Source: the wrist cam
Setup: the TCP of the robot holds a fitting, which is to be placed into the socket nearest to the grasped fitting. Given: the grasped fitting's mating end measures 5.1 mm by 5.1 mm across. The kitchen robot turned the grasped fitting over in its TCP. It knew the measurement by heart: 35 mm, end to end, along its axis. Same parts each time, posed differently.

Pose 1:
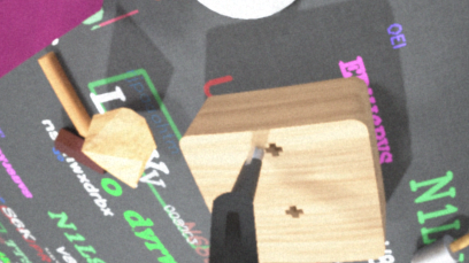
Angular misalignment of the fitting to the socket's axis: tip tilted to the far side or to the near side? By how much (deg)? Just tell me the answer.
2 degrees to the near side
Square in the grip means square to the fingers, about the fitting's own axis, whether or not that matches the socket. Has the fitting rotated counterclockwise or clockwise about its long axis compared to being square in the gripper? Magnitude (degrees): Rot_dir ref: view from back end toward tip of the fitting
25 degrees counterclockwise
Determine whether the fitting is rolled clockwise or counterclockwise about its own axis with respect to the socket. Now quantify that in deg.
8 degrees counterclockwise
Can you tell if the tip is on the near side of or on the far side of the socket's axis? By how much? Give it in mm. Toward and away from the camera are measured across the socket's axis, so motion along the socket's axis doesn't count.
1.9 mm to the far side
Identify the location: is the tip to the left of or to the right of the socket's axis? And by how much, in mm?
5.0 mm left
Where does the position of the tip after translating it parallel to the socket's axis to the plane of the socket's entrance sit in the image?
(257, 149)
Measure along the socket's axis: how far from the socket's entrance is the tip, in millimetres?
1.2 mm

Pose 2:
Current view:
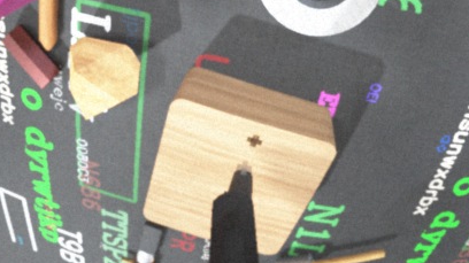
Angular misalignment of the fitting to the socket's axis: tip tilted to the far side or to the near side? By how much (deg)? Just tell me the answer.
8 degrees to the far side
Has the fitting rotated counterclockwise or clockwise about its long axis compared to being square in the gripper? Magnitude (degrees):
9 degrees clockwise
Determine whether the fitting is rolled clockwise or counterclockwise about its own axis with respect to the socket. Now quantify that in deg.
8 degrees counterclockwise
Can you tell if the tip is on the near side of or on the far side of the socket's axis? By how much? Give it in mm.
0.8 mm to the near side
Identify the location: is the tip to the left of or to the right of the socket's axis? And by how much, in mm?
2.1 mm left
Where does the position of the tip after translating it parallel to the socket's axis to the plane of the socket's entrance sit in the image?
(249, 138)
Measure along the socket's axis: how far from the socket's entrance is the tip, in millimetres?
16.2 mm

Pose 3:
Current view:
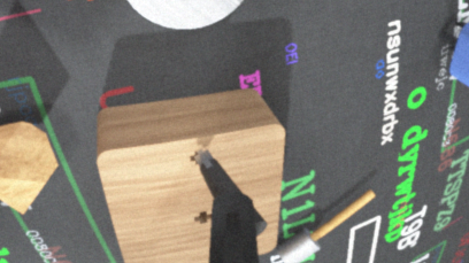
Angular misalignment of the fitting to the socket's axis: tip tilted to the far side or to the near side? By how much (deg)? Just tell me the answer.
6 degrees to the near side
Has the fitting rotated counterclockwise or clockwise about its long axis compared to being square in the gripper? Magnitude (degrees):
21 degrees counterclockwise
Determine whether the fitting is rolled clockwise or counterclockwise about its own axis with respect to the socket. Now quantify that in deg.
20 degrees counterclockwise
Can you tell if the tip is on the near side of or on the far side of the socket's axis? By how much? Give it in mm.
3.3 mm to the near side
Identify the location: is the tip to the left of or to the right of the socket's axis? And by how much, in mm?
1.3 mm right
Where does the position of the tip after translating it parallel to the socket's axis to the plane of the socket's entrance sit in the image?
(199, 149)
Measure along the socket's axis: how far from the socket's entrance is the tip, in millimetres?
2.9 mm
